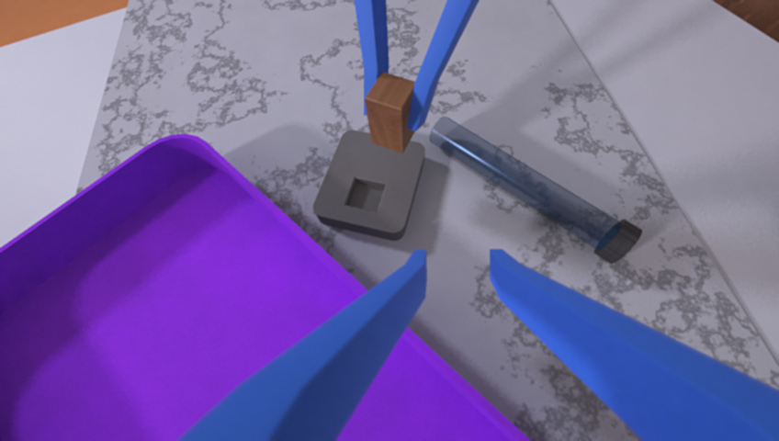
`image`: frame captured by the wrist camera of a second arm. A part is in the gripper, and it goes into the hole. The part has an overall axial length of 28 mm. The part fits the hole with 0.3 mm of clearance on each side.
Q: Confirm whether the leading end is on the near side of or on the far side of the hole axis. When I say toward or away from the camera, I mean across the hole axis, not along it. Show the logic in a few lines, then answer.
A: Leading end at x=394, y=136, hole at x=365, y=193
Gap along the axis ≈ 22.6 mm
Pushed straight in, it lands at x=395, y=164
Its miss has a component of 25.2 px to the far side
Scale that way ≈ 1.65 px/mm
Offset = 25.2 / 1.65 = 15.3 mm
So: far side

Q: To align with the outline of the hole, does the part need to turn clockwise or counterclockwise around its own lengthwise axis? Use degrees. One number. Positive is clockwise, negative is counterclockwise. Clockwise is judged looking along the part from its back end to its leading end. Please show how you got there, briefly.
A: Across its leading end, its midline runs from x=380, y=131 to x=409, y=141
Matched to the hole, that would run from x=379, y=133 to x=409, y=139
So it's rolled about 10° clockwise
So: -10

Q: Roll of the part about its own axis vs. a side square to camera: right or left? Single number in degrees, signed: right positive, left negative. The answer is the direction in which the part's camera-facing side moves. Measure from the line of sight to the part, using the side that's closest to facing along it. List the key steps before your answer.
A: Across its leading end, its midline runs from x=380, y=131 to x=409, y=141
Square to the camera, that would run from x=378, y=137 to x=410, y=135
So it's rolled about 28° left
So: -28

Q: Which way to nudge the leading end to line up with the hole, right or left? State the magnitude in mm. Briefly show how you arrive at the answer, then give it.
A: Leading end at x=394, y=136, hole at x=365, y=193
Gap along the axis ≈ 22.6 mm
Pushed straight in, it lands at x=395, y=164
Its miss has a component of 33.5 px right
Scale that way ≈ 1.94 px/mm
Offset = 33.5 / 1.94 = 17.3 mm
So: left, 17.3 mm
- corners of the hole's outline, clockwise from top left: x=355, y=177, x=385, y=183, x=376, y=211, x=345, y=204
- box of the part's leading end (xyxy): [373, 120, 415, 153]
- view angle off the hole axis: 31 degrees
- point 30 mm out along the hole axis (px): x=357, y=158
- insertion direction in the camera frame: [0.05, 0.43, 0.90]
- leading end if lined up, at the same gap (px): x=360, y=168
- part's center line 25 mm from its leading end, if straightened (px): x=392, y=94
